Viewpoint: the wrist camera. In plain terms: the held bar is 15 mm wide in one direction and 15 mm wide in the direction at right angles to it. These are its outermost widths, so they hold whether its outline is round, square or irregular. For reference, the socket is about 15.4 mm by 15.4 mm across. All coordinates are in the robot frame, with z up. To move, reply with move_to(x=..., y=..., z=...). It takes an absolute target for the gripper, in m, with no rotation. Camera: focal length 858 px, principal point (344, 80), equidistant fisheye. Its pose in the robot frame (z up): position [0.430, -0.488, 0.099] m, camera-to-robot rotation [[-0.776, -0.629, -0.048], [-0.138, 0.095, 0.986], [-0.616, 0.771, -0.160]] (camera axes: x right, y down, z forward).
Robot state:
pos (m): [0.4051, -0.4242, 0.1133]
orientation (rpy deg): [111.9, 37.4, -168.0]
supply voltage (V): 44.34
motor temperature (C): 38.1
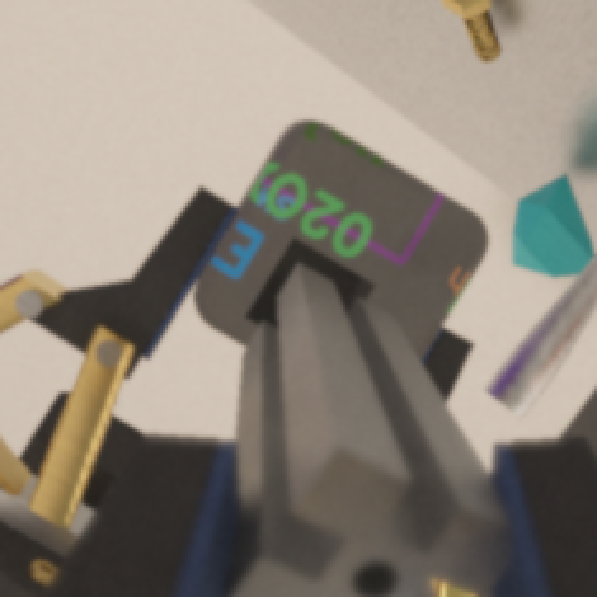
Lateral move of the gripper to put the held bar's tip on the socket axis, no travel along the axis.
move_to(x=0.4051, y=-0.4242, z=0.1133)
